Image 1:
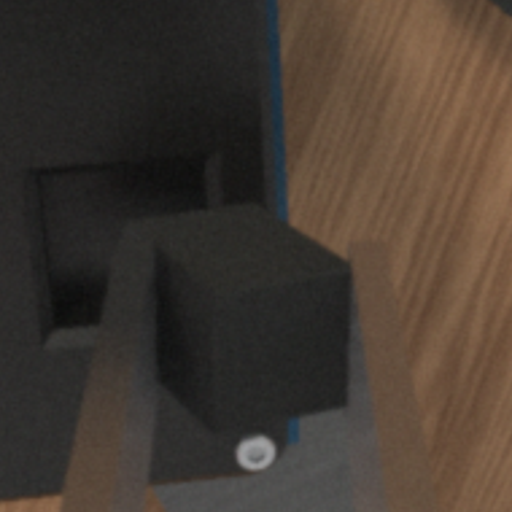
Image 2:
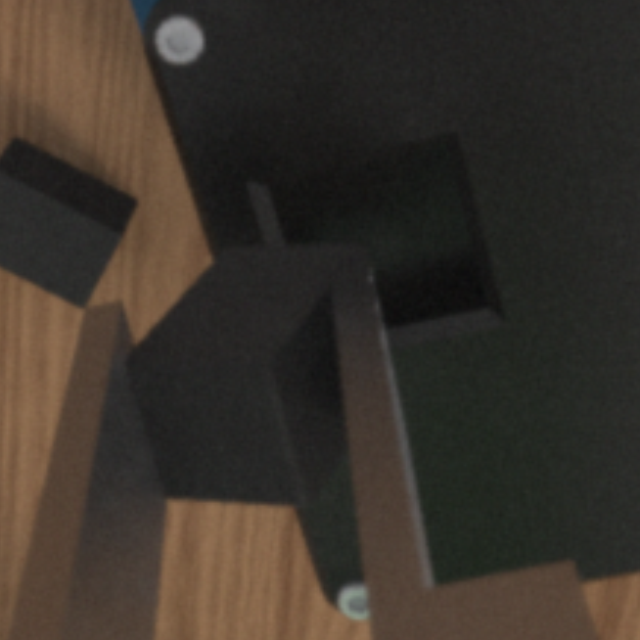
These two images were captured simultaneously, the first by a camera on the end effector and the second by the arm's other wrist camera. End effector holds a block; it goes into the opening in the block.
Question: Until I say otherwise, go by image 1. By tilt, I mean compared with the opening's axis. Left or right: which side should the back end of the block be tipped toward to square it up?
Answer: Left
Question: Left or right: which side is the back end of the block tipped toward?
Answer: Right
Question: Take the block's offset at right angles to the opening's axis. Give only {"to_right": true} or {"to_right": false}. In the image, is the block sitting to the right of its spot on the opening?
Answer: {"to_right": true}
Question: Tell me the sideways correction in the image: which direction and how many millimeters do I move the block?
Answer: Left, 8 mm
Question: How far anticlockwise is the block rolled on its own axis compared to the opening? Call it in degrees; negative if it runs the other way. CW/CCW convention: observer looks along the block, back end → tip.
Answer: -3.5
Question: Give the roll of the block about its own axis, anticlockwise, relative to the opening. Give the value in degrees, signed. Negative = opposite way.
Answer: -3.5
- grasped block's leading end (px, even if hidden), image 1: (190, 276)
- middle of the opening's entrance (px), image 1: (128, 252)
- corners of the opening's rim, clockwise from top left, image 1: (36, 181), (205, 166), (216, 319), (54, 335)
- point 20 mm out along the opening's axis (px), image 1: (135, 309)
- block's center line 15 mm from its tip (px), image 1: (237, 313)
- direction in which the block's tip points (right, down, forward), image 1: [-0.43, -0.31, 0.85]
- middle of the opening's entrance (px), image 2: (377, 253)
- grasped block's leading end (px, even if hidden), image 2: (312, 309)
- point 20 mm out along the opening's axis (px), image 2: (369, 321)
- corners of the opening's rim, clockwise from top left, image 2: (265, 191), (445, 149), (488, 314), (314, 351)
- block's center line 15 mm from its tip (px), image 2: (263, 372)
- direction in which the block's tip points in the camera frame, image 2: [0.41, -0.49, 0.77]
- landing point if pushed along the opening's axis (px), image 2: (320, 270)
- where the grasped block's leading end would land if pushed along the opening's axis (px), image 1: (183, 244)
